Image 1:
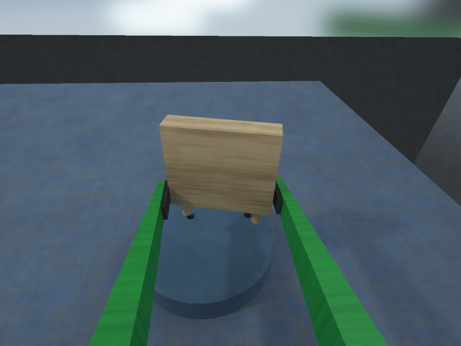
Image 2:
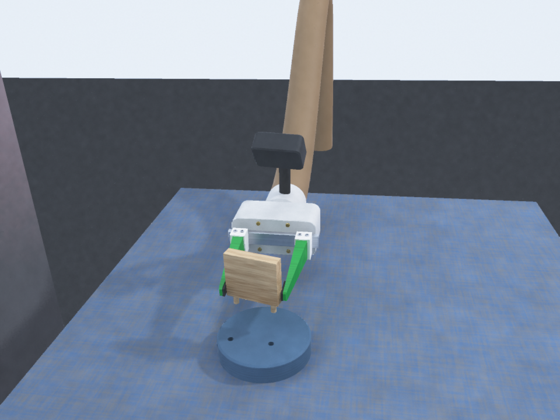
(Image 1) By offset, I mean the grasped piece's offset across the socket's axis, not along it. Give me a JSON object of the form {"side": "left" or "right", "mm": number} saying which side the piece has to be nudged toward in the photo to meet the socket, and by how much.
{"side": "left", "mm": 1.1}
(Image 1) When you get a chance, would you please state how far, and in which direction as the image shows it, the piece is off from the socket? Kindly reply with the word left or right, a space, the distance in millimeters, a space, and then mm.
right 1.1 mm
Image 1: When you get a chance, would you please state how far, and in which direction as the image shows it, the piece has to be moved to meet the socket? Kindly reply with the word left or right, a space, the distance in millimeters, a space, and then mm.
left 1.1 mm
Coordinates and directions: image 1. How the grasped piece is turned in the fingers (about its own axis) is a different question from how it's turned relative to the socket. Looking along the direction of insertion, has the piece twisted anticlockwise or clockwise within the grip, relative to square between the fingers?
clockwise
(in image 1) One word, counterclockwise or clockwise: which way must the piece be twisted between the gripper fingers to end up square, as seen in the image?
counterclockwise
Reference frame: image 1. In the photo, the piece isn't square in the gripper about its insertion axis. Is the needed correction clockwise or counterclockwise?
Counterclockwise
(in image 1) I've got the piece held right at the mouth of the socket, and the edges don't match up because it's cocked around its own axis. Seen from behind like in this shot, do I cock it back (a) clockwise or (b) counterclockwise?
b
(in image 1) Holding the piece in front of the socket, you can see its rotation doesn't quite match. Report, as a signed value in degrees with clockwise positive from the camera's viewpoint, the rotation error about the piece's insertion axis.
+11 degrees
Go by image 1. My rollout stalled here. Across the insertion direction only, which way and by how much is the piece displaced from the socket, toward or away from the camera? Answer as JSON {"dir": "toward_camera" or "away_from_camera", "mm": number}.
{"dir": "toward_camera", "mm": 23.1}
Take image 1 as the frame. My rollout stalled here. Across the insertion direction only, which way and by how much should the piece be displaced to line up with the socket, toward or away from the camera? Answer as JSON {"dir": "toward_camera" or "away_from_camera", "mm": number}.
{"dir": "away_from_camera", "mm": 23.1}
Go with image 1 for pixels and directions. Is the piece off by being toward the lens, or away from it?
Toward the lens, 23.1 mm.
